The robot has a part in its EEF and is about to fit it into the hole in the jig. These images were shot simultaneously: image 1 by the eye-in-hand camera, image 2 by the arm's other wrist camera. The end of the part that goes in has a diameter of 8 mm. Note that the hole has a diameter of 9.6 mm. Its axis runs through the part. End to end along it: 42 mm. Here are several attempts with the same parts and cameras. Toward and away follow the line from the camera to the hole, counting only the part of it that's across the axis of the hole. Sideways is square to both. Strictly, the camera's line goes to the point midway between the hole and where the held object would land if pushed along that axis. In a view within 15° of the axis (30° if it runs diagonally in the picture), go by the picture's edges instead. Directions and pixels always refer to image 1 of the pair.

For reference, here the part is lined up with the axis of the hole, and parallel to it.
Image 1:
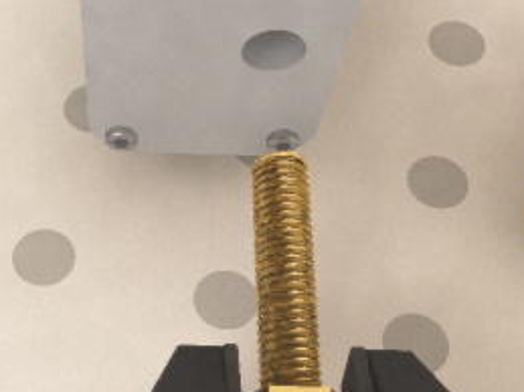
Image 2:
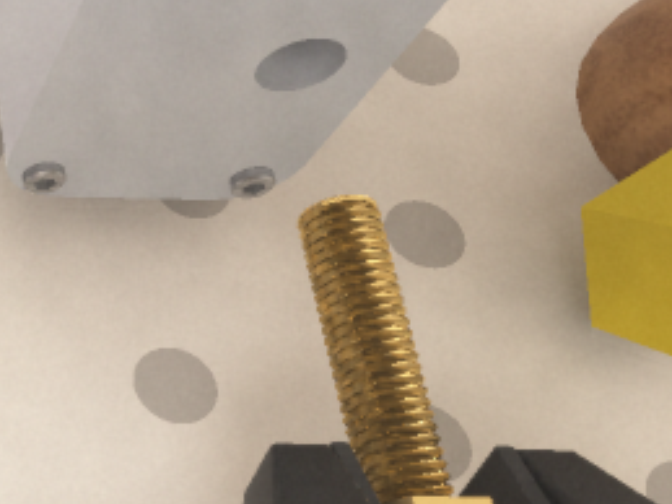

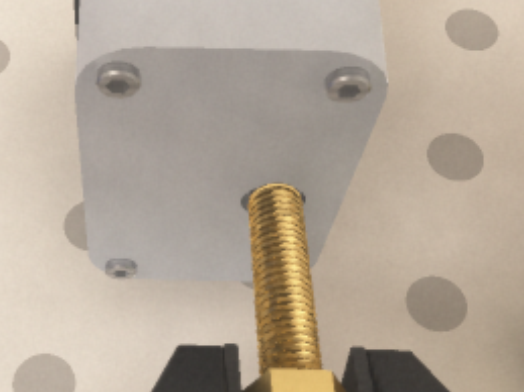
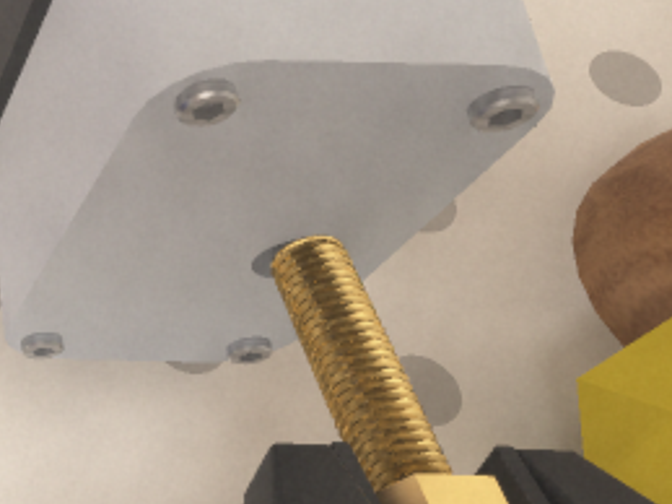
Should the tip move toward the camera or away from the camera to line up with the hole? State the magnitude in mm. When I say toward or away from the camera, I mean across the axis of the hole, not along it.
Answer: 2.1 mm away
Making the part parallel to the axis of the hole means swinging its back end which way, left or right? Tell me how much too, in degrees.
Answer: 2° left
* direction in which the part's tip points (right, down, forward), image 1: [0.04, -0.76, 0.65]

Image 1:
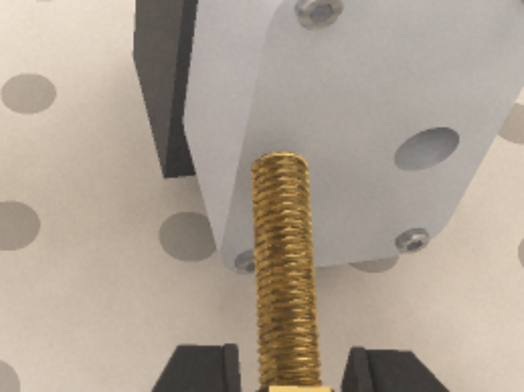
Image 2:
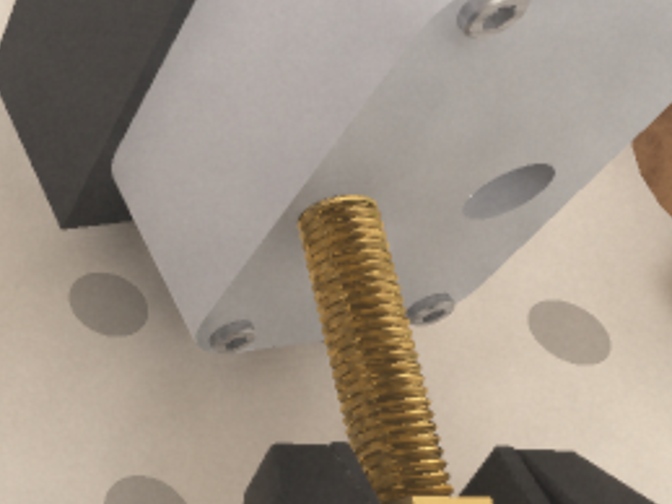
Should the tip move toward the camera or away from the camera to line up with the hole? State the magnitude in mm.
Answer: 11.6 mm away
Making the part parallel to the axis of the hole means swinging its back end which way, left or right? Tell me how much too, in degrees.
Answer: 14° right
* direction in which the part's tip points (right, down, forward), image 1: [0.03, -0.91, 0.42]

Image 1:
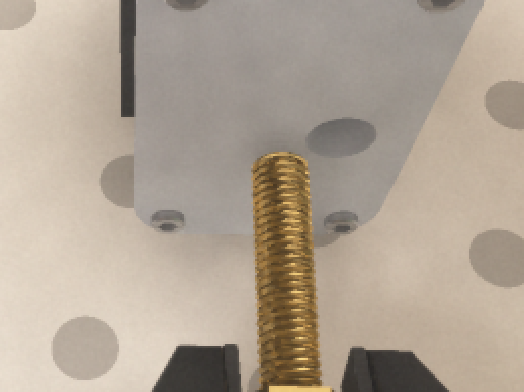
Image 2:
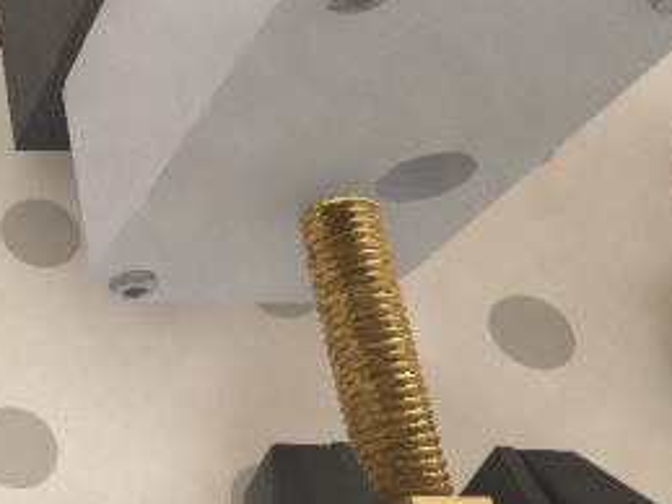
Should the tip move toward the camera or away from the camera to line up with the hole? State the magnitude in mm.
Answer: 1.8 mm toward
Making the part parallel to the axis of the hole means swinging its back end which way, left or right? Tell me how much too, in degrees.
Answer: 1° right
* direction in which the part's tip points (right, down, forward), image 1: [0.03, -0.91, 0.42]

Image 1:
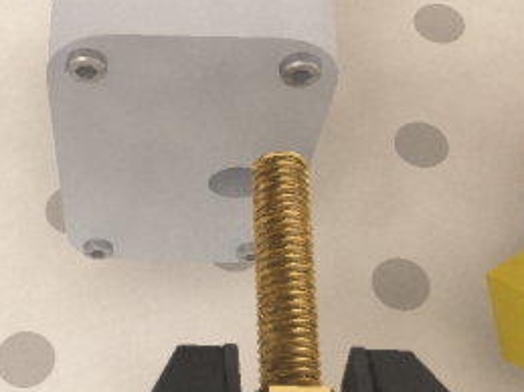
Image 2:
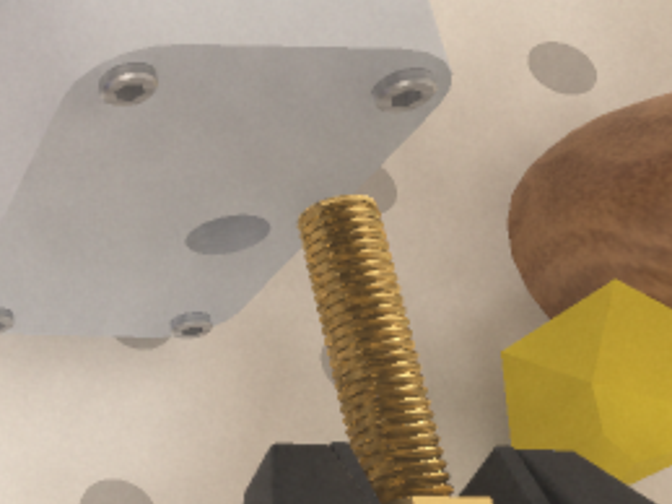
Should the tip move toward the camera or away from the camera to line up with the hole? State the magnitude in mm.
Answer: 15.1 mm away
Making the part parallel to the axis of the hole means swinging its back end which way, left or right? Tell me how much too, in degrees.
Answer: 0°
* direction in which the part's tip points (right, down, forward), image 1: [0.03, -0.91, 0.42]

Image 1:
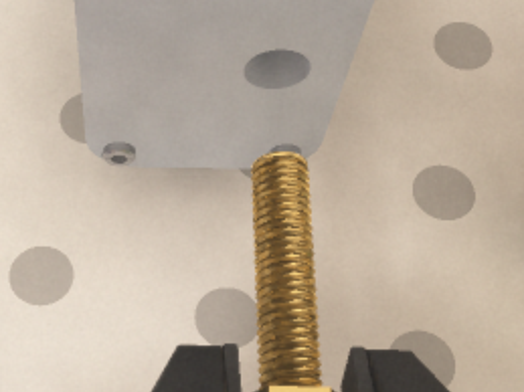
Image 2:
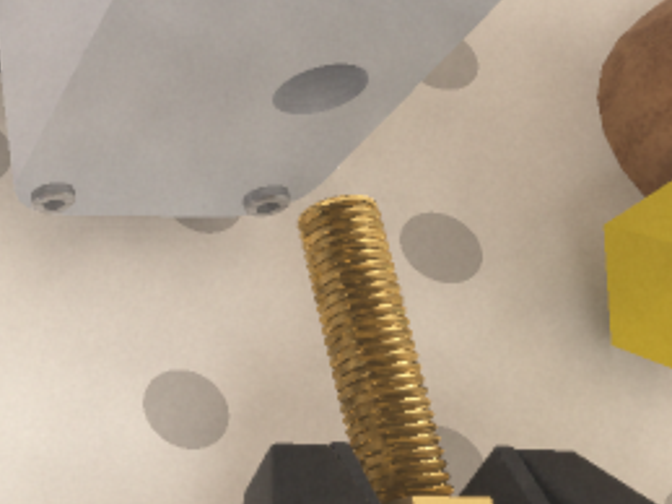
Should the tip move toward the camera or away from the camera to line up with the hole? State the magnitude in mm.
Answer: 2.1 mm toward
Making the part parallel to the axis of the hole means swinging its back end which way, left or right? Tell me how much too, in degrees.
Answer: 0°
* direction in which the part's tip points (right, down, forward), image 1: [0.03, -0.91, 0.42]
